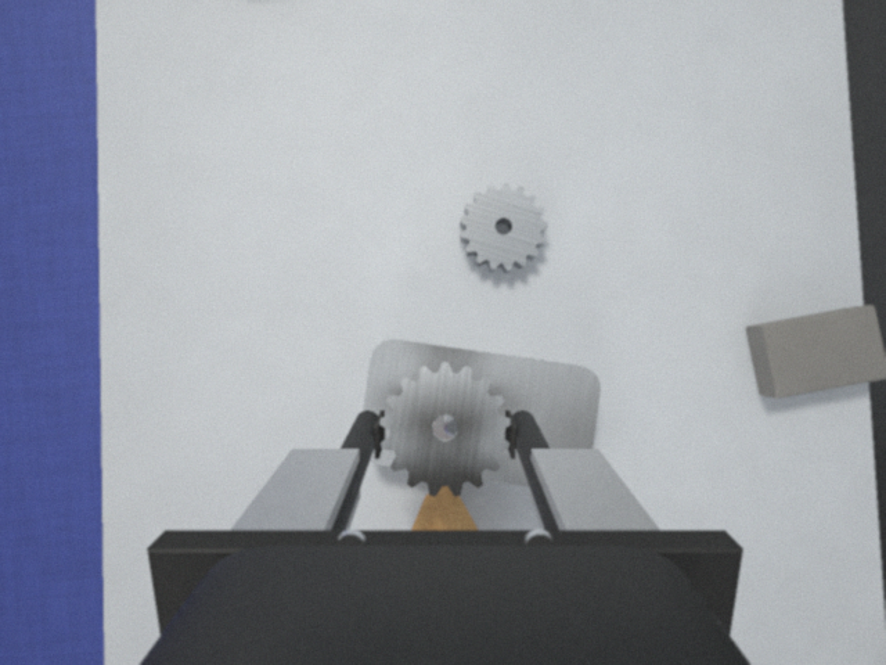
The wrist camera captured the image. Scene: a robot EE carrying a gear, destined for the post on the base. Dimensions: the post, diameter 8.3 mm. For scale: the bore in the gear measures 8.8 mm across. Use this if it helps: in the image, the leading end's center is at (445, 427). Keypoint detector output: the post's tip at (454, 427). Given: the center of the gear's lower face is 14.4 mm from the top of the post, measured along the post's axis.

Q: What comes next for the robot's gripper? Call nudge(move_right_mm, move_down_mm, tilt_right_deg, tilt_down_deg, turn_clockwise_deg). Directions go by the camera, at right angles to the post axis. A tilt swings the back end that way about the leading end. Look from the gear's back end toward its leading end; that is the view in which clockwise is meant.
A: nudge(3.4, 3.0, -1, 11, 0)
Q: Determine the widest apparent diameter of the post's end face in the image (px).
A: 15 px
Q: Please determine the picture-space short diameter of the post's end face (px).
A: 14 px
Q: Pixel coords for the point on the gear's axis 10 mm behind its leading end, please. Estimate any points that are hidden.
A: (445, 427)
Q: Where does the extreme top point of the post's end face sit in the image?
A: (454, 419)
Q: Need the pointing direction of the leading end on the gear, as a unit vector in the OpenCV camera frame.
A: [0.00, 0.22, 0.98]
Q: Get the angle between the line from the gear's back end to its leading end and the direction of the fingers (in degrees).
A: 23°
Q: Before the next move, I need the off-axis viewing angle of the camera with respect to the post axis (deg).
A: 12°
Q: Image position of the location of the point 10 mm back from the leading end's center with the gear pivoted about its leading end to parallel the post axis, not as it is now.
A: (444, 433)
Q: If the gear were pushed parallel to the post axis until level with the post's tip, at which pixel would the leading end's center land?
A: (445, 419)
